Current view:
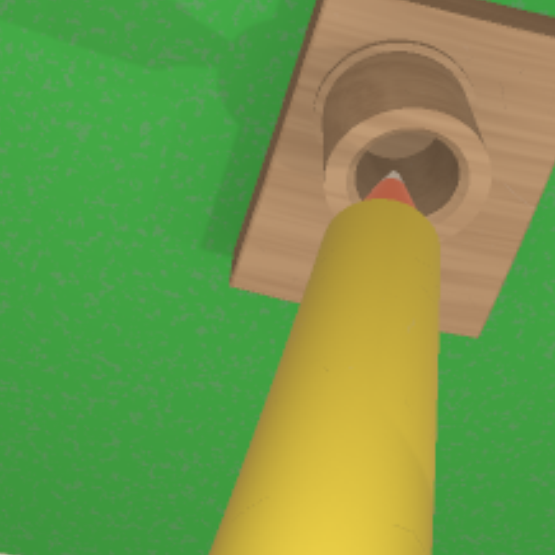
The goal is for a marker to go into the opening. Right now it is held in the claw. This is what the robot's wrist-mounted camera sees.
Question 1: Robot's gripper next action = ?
Swing the marker's back end 6° to the right and 11° away from the viewer, pivoting on its leading end. Shift the marker 2.5 mm to the right and 4.8 mm away from the viewer. Then push it straight in.
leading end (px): (393, 175)
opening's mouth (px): (408, 181)
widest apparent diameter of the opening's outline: 106 px
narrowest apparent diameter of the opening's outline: 88 px
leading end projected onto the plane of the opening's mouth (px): (391, 163)
